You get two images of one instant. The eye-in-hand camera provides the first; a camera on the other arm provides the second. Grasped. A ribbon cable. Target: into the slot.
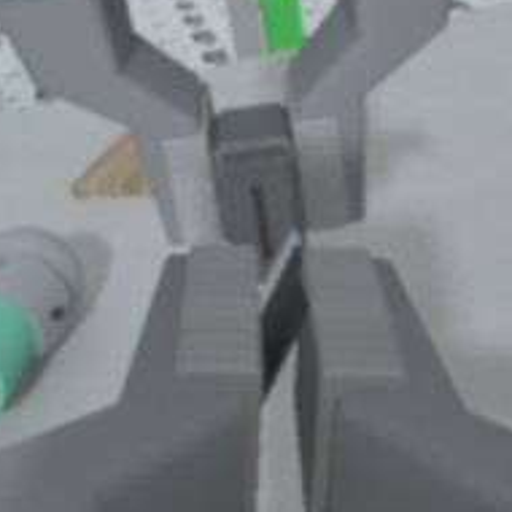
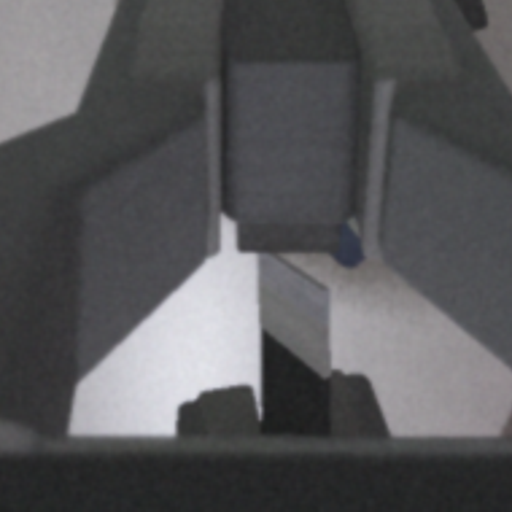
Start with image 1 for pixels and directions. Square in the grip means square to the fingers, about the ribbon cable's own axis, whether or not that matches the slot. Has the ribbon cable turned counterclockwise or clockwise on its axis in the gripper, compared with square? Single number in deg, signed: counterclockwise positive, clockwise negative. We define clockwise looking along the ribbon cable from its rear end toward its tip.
-24
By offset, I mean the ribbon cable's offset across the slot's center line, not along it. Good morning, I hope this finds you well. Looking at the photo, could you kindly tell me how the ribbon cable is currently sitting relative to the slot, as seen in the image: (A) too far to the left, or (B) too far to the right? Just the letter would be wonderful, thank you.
B
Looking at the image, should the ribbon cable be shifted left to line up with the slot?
Yes
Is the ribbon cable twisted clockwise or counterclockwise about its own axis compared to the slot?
Clockwise
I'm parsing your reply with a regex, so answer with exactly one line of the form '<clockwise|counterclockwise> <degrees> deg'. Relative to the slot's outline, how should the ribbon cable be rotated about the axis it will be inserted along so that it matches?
counterclockwise 34 deg
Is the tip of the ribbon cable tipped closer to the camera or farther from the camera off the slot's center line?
Farther
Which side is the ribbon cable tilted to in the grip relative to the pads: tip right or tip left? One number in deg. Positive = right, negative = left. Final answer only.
2
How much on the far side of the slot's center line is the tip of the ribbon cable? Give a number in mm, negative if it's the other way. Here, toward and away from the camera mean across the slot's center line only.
1
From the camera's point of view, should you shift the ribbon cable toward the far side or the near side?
The near side
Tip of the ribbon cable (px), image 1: [275, 267]
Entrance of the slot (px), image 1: [262, 224]
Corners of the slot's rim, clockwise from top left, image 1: [251, 187], [262, 186], [273, 259], [263, 261]
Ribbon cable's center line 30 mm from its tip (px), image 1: [279, 337]
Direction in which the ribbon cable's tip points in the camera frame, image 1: [0.05, -0.06, 1.00]
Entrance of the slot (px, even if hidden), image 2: [281, 183]
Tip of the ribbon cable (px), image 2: [291, 266]
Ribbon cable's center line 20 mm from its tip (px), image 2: [294, 430]
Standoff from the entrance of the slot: 13 mm
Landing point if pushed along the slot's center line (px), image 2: [292, 178]
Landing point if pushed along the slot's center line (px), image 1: [272, 227]
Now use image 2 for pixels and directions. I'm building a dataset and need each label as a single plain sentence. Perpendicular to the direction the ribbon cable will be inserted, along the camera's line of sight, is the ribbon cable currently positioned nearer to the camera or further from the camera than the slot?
It is positioned further from the camera.
